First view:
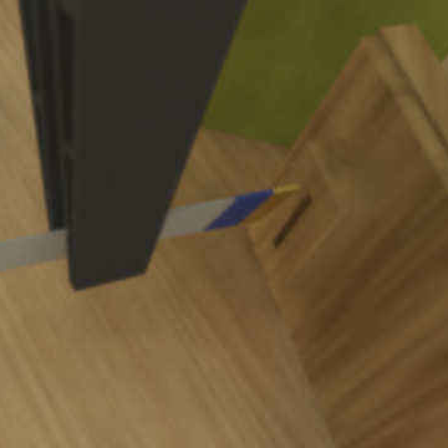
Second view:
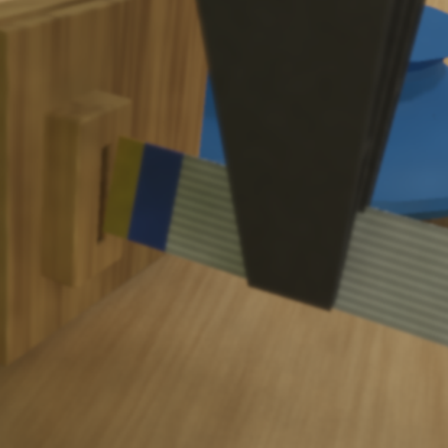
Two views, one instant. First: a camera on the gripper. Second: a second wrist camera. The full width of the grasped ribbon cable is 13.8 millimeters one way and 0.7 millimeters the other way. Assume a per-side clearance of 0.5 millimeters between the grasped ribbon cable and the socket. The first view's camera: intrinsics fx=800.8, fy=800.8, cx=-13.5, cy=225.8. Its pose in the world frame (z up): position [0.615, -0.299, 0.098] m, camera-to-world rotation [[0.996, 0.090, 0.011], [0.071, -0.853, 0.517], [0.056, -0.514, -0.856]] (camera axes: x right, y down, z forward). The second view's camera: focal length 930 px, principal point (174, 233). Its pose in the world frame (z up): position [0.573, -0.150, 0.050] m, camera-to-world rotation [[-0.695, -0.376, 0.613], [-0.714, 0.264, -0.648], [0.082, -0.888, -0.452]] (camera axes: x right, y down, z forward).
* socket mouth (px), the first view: (289, 222)
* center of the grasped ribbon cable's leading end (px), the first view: (278, 203)
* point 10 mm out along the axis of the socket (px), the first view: (229, 230)
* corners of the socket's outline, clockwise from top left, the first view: (306, 191), (311, 200), (274, 250), (270, 241)
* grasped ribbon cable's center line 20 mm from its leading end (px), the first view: (155, 227)
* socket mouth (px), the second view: (103, 195)
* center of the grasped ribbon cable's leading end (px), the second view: (111, 183)
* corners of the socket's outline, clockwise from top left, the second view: (102, 148), (109, 145), (104, 239), (98, 243)
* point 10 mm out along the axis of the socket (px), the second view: (163, 215)
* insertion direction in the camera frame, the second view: [-0.86, -0.29, 0.42]
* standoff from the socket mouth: 2.5 mm
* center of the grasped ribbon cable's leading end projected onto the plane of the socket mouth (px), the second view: (97, 179)
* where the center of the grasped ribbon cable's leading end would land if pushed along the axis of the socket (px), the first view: (293, 201)

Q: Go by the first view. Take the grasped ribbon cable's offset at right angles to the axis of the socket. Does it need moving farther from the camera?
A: Yes.

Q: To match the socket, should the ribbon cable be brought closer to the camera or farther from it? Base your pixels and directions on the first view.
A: Farther

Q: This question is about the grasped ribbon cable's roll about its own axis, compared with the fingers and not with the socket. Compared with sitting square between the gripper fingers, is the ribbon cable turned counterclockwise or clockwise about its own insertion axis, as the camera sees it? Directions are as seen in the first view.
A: Clockwise

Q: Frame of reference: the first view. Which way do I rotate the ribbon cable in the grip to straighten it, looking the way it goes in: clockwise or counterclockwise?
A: counterclockwise

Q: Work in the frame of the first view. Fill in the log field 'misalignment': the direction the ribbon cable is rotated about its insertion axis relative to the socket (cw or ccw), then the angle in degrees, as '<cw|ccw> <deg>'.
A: cw 12

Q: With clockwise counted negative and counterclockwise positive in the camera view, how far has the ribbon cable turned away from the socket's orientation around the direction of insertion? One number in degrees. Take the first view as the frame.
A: -12°

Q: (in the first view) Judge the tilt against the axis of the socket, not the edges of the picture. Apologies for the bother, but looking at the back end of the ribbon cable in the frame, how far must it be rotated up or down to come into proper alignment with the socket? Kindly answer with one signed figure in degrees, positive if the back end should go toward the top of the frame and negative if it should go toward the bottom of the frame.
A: +3°

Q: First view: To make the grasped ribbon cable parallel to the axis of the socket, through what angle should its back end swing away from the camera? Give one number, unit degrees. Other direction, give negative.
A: 1
